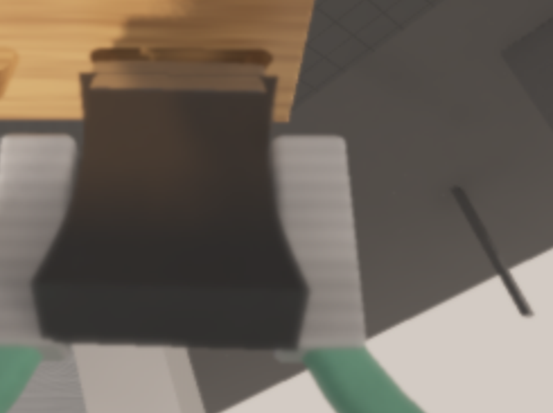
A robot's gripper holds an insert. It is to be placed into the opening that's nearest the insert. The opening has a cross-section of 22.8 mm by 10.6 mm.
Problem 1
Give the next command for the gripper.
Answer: Swing the insert's rear end 14° away from the camera, pivoting on its leading end. Shift the insert 0.9 mm away from the camera. Then push it straight in.
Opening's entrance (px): [180, 77]
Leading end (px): [178, 76]
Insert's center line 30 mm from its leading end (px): [171, 251]
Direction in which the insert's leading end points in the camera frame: [0.04, -0.67, 0.74]
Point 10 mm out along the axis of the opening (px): [179, 139]
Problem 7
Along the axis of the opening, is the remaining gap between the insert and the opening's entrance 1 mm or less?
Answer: Yes
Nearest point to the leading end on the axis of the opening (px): [180, 82]
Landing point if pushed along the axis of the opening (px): [178, 72]
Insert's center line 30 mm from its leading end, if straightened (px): [176, 292]
